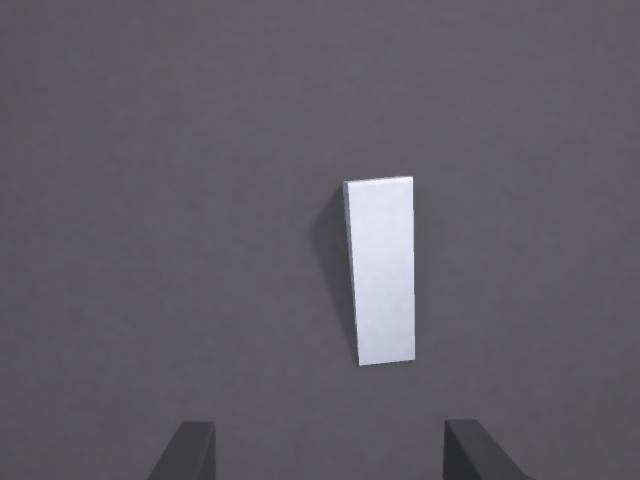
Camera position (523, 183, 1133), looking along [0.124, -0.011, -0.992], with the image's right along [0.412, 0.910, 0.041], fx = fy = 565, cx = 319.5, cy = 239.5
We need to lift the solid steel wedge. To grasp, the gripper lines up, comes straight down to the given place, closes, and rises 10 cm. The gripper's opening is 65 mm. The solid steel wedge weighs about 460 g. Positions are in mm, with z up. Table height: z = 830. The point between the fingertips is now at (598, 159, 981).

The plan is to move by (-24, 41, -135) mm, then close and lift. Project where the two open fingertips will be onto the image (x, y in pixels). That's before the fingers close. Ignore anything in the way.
(304, 250) and (430, 251)

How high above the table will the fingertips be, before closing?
16 mm

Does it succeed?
Yes.

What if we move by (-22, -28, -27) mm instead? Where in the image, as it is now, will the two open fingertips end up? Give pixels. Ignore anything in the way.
(119, 389) and (319, 388)

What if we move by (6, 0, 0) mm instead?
(224, 469) and (451, 466)
